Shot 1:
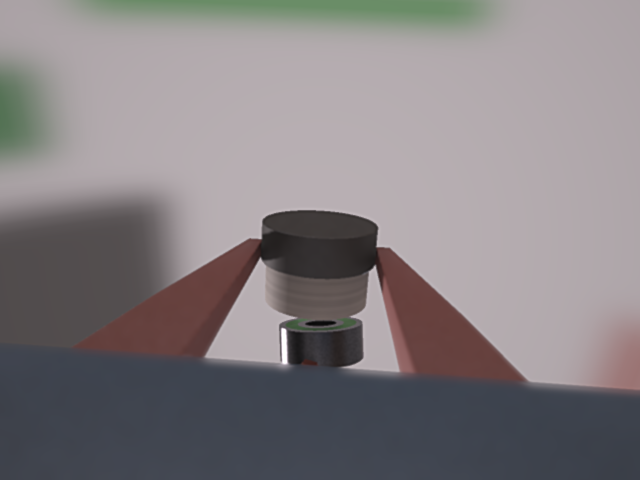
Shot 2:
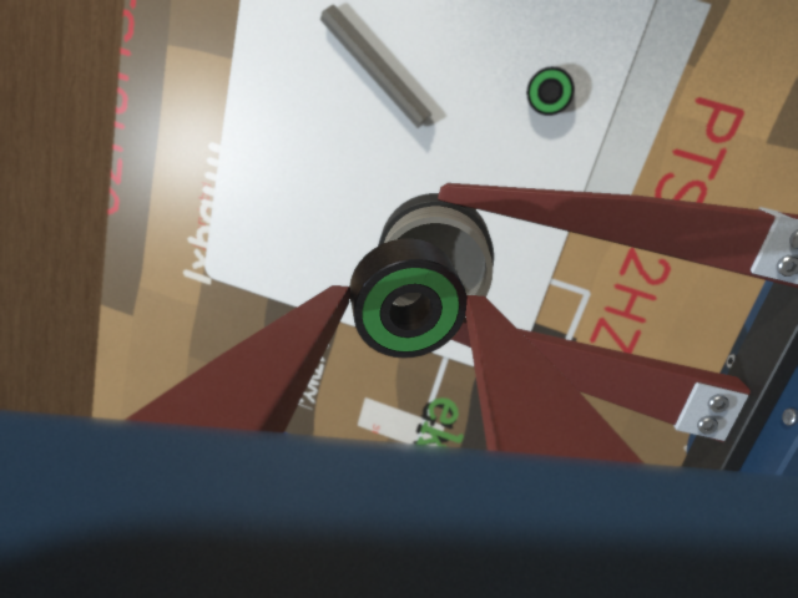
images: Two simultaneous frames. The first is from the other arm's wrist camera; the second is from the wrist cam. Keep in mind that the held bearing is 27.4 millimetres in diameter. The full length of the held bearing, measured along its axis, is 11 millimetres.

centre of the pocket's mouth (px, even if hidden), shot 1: [315, 298]
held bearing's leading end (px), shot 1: [320, 323]
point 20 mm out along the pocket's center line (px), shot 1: [312, 357]
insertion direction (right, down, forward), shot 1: [0.06, -0.96, -0.27]
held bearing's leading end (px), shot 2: [403, 288]
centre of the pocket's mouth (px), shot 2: [435, 273]
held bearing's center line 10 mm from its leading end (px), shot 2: [410, 308]
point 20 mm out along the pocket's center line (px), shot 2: [435, 300]
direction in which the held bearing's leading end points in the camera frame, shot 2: [-0.16, -0.50, 0.85]
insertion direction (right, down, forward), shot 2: [0.06, -0.36, 0.93]
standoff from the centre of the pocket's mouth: 11.8 mm
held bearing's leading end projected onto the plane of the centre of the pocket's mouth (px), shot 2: [405, 273]
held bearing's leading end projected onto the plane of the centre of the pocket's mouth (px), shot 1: [323, 289]

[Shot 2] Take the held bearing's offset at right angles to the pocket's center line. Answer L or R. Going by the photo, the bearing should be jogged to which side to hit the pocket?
R

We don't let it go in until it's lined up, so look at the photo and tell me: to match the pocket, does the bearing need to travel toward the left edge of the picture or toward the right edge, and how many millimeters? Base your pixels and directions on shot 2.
Toward the right edge, 7.9 mm

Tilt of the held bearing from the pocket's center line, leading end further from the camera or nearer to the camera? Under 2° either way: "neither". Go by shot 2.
nearer

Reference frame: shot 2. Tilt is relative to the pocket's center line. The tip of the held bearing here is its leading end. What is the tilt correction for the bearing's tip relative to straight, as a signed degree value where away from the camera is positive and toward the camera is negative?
+9°

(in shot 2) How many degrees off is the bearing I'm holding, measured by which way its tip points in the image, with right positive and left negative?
-13°

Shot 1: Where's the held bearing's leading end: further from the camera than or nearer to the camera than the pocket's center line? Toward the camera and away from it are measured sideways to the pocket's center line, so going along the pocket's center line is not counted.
further
